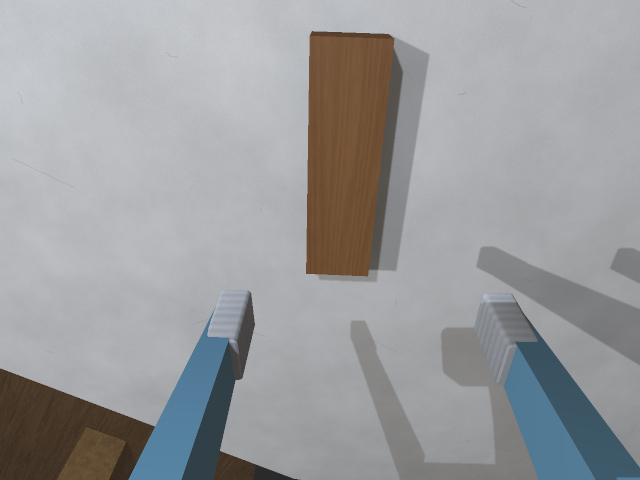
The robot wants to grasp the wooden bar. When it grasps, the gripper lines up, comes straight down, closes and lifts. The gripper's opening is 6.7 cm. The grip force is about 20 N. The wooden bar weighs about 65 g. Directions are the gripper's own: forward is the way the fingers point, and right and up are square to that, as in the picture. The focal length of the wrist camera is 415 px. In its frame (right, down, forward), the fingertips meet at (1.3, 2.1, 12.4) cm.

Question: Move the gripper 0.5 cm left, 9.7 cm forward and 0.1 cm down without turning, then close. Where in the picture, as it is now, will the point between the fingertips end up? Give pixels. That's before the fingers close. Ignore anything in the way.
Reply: (342, 182)

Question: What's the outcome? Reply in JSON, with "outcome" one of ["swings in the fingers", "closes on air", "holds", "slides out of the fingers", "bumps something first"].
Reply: {"outcome": "closes on air"}

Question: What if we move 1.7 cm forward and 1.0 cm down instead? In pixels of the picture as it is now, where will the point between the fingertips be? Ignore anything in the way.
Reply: (360, 299)

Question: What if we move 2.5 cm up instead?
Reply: (369, 239)

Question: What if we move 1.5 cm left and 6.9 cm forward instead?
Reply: (321, 206)

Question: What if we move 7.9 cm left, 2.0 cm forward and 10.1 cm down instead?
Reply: (184, 443)
